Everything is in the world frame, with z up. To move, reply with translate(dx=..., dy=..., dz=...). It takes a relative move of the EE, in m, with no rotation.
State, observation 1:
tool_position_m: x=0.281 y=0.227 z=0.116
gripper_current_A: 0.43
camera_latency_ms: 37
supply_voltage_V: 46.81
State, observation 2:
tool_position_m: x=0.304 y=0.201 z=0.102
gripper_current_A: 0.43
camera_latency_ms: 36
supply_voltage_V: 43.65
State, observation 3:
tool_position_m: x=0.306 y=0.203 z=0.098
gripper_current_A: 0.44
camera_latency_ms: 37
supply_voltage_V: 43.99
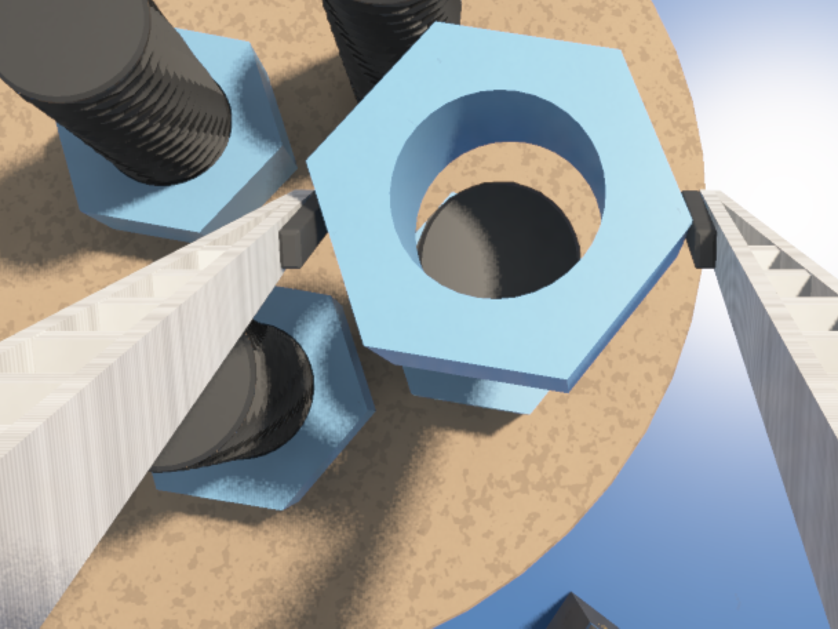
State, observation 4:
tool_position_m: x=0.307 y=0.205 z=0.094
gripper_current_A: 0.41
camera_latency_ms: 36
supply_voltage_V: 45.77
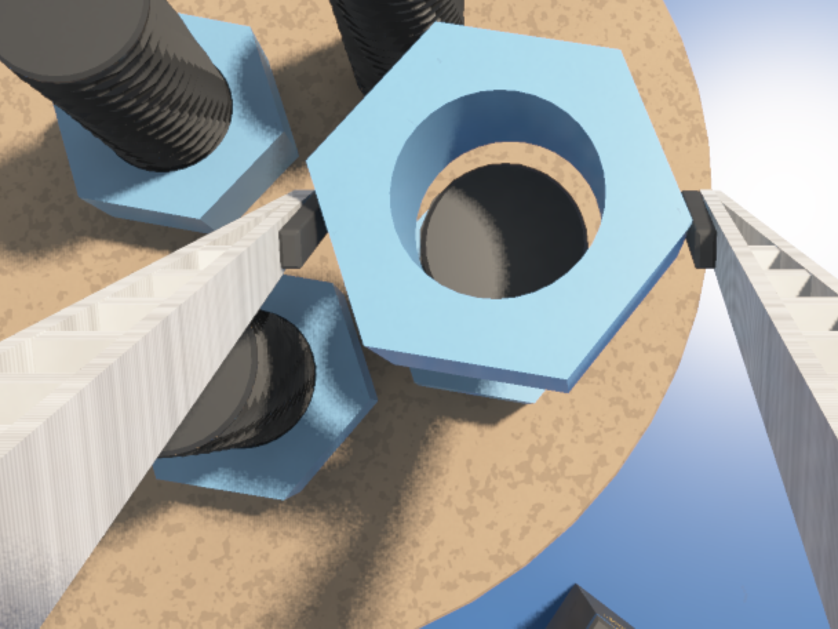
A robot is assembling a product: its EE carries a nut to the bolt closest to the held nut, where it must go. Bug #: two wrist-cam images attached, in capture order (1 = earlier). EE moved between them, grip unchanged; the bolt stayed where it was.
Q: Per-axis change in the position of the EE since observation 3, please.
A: x=0.001 y=0.002 z=-0.004
